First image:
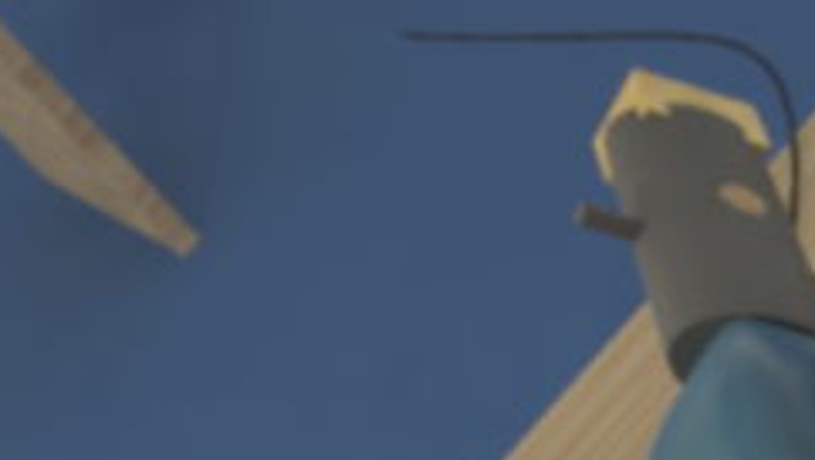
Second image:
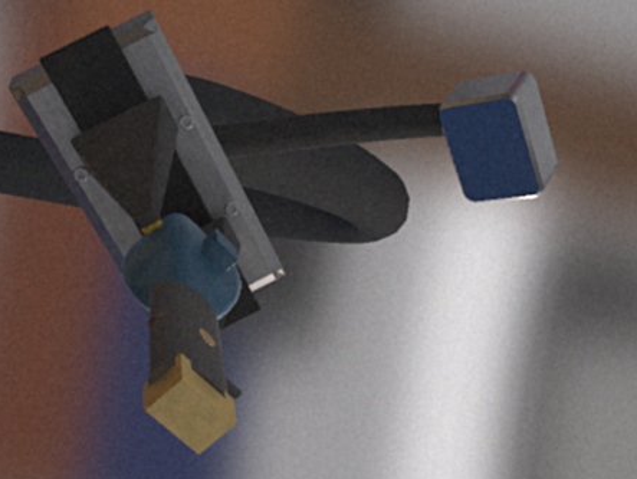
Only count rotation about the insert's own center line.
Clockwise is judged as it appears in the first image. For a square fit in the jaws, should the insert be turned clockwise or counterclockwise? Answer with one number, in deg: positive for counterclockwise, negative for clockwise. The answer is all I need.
16
